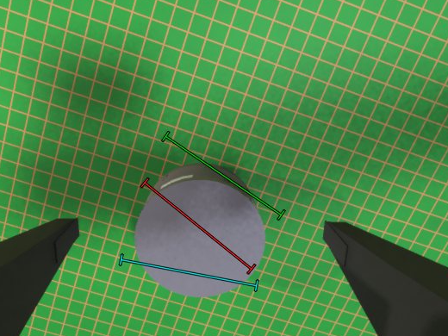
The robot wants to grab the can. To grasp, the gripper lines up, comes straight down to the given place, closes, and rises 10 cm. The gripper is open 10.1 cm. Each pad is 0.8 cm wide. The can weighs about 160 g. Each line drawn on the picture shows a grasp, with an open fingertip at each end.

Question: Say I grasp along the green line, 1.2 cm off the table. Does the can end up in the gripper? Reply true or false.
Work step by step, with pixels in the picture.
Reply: Open fingertips: [165, 136] and [281, 214]
Way in: clear.
The fingers overlap it by 2.3 cm from their tips.
They meet a corner or a slope.
That's too steep for friction to hold.
Answer: false
